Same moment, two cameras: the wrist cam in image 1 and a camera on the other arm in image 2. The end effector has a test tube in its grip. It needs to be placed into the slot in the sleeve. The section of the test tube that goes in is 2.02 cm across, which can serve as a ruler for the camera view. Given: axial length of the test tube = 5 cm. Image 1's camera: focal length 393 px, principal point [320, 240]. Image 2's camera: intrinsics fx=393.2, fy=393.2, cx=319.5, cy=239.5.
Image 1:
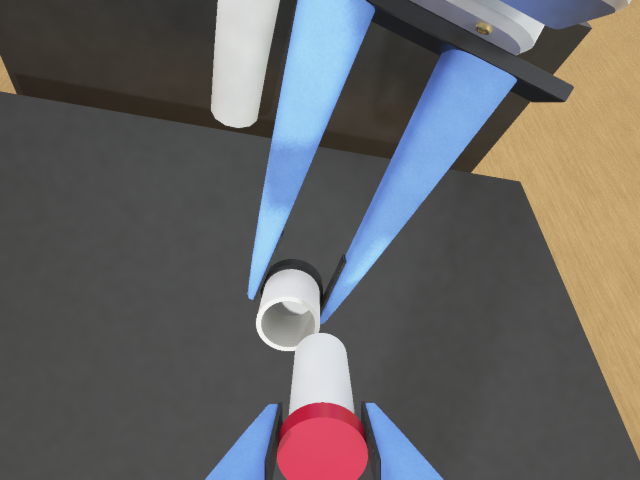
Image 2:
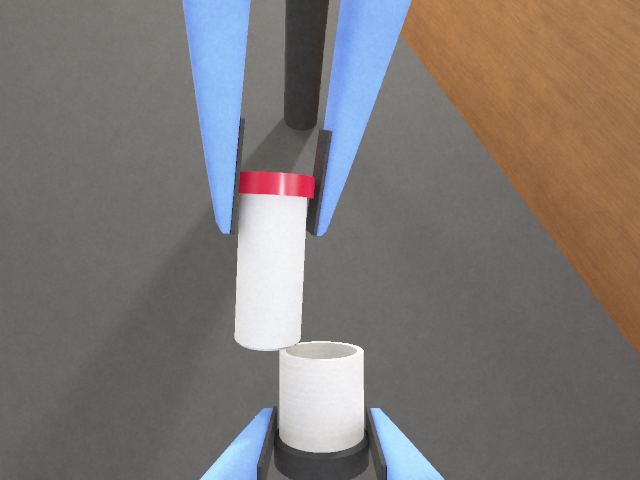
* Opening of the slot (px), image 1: [288, 324]
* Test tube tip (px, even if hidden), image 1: [320, 355]
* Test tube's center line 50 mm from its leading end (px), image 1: [322, 454]
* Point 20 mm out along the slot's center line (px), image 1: [284, 358]
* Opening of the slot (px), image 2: [321, 350]
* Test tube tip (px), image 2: [267, 340]
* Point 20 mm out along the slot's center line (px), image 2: [321, 281]
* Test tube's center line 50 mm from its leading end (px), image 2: [274, 177]
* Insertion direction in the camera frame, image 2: [0.00, 1.00, -0.05]
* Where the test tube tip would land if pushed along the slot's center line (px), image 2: [267, 344]
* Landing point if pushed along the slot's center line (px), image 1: [320, 353]
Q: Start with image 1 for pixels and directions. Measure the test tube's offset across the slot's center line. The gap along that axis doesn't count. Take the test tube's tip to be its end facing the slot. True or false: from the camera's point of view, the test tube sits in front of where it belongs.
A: False
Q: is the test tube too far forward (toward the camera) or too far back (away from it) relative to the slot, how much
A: too far back, 12.5 mm
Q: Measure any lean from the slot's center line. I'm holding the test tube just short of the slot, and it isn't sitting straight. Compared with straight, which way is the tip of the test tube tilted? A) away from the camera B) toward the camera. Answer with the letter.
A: A
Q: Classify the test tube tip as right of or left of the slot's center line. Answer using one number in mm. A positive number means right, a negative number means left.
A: +13.1
